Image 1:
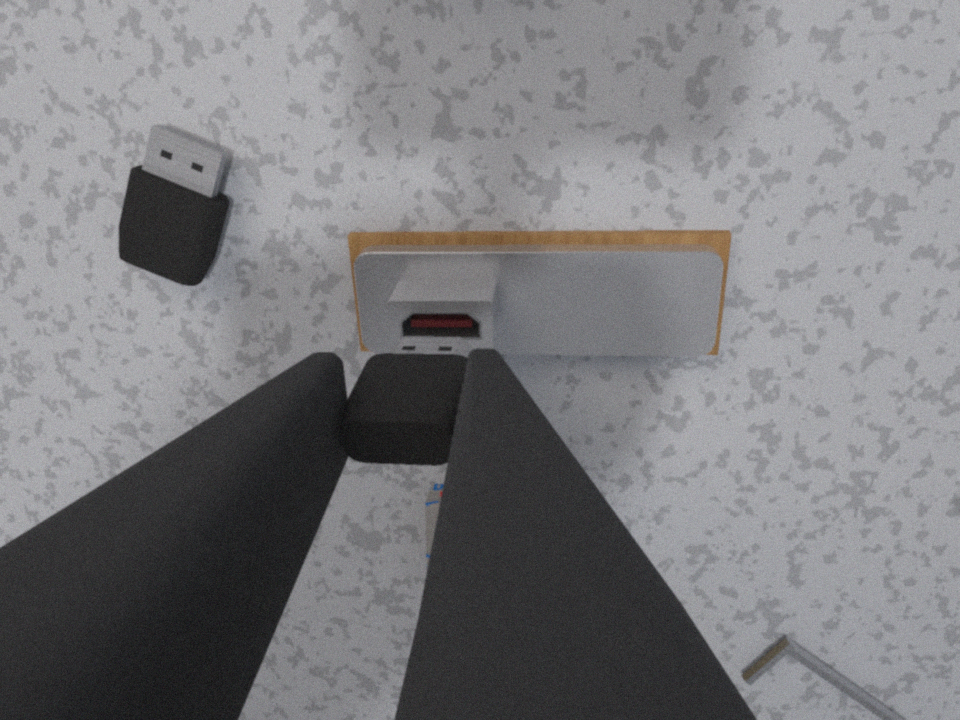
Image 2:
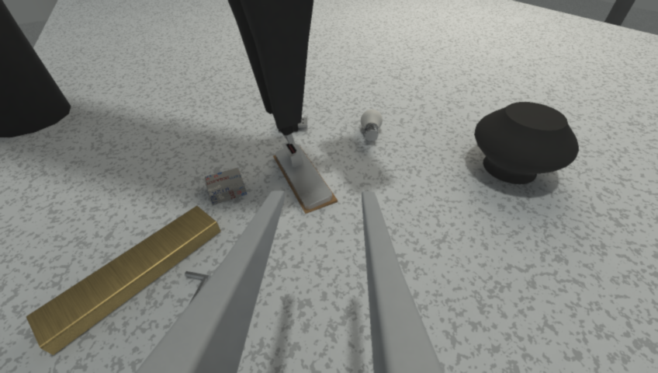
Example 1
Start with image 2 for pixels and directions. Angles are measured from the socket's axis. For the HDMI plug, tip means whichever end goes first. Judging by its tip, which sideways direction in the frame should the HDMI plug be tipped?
Left
